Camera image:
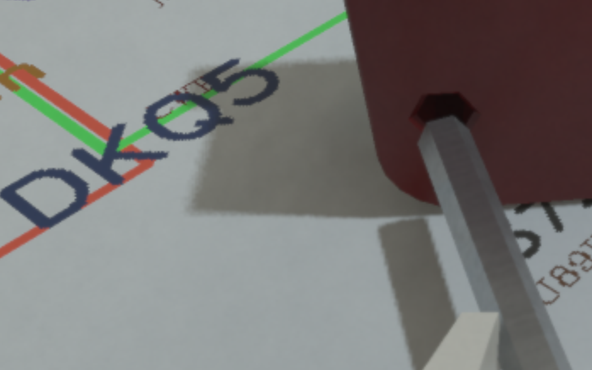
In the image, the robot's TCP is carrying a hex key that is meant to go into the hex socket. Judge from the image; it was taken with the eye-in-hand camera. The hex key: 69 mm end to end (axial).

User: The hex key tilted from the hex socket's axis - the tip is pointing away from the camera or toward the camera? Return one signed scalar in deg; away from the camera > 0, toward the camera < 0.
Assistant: 6
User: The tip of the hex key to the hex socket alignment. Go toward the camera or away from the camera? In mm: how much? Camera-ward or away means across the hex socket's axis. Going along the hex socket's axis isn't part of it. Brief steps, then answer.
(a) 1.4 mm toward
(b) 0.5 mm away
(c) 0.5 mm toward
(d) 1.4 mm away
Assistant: Tip at (443, 135), hex socket at (444, 116)
Gap along the axis ≈ 2.0 mm
Pushed straight in, it lands at (443, 125)
Its miss has a component of 8.3 px away from the camera
Scale that way ≈ 5.77 px/mm
Offset = 8.3 / 5.77 = 1.4 mm
Answer: a
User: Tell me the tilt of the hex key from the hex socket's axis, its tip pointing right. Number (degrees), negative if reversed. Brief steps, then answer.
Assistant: Tip at (443, 135)
30 mm back along its center line: (503, 286)
If it were straight, that would be at (431, 310)
The difference has a component of 70.6 px right
At about 9.07 px/mm, that's 70.6 / 9.07 = 7.8 mm
Its tail end leans asin(7.8 / 30) = 15° that way, so its tip points left
Answer: -15
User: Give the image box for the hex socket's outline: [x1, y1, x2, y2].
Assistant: [416, 96, 472, 136]
